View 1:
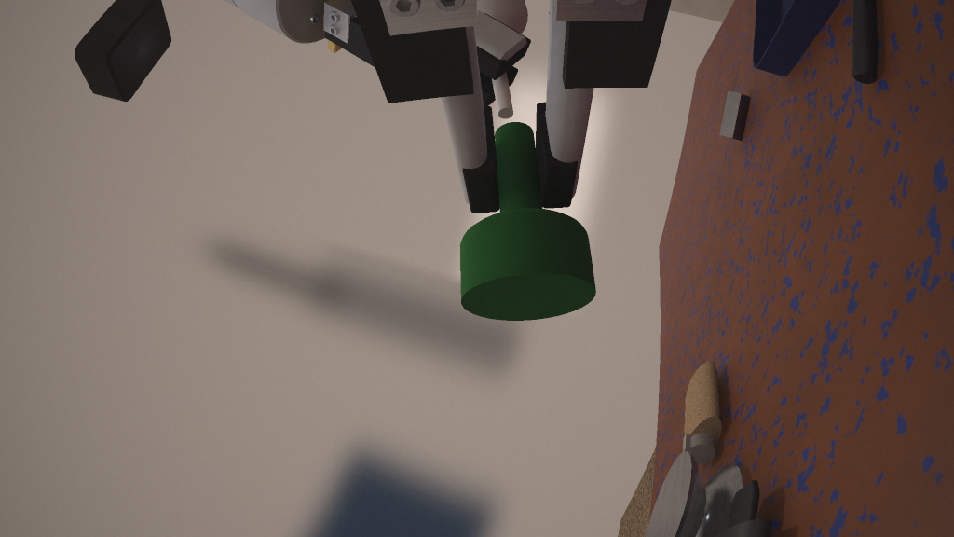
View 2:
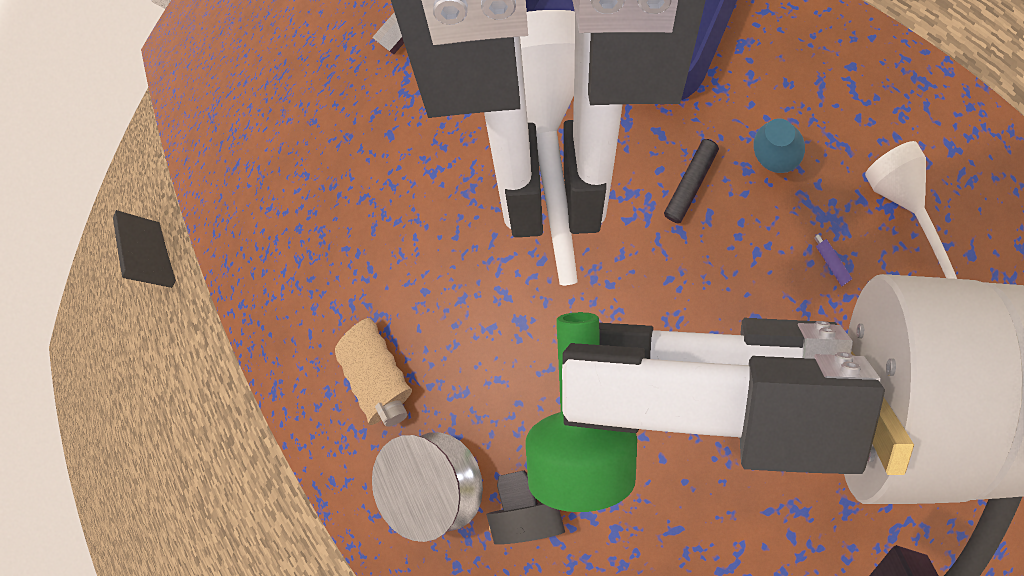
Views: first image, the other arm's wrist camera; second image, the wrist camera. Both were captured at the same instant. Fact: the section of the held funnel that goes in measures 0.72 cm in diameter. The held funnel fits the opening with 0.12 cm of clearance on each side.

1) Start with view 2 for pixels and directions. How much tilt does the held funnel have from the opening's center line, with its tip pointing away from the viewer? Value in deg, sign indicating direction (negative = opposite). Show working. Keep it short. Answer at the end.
If it were straight, the held funnel would be seen about 78° from end-on
It's seen about 76° from end-on
Its back end leans 78 - 76 = 2° toward the viewer, so its tip points away from the viewer
Final answer: 2

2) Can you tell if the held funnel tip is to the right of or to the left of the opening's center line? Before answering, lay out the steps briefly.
Tip at [568, 282], opening at [577, 317]
Gap along the axis ≈ 12.0 mm
Pushed straight in, it lands at [570, 319]
Its miss has a component of 7.2 px to the left
Scale that way ≈ 3.09 px/mm
Offset = 7.2 / 3.09 = 2.3 mm
Final answer: Left

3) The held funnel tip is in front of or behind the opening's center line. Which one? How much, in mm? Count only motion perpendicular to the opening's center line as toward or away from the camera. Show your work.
View 2: tip at [568, 282], opening at [577, 317]
View 1: tip at [505, 113], opening at [514, 134]
Let g be the gap along the axis, d the offset away from view 2's camera, and s the offset to the right in view 2
s ≈ -2.3 mm
In view 2 it looks 11.1 mm out along the axis: 0.96 g + 0.27 d = 11.1
In view 1 it looks -2.3 mm across the axis (right is positive): 0.95 d + 0.31 s = -2.3
Solving: g = 12.0 mm, d = -1.7 mm
Final answer: 1.7 mm in front

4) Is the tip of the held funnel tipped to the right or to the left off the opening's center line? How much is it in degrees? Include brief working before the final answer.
Tip at [568, 282]
50 mm back along its center line: [543, 124]
If it were straight, that would be at [558, 123]
The difference has a component of 14.8 px to the left
At about 3.29 px/mm, that's 14.8 / 3.29 = 4.5 mm
Its back end leans asin(4.5 / 50) = 5° that way, so its tip points to the right
Final answer: 5° right
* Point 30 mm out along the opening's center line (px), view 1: [508, 77]
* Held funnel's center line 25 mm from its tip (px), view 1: [498, 73]
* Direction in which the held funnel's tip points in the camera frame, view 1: [0.08, 0.88, -0.46]
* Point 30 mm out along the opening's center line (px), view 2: [573, 225]
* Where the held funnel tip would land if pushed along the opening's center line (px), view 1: [508, 137]
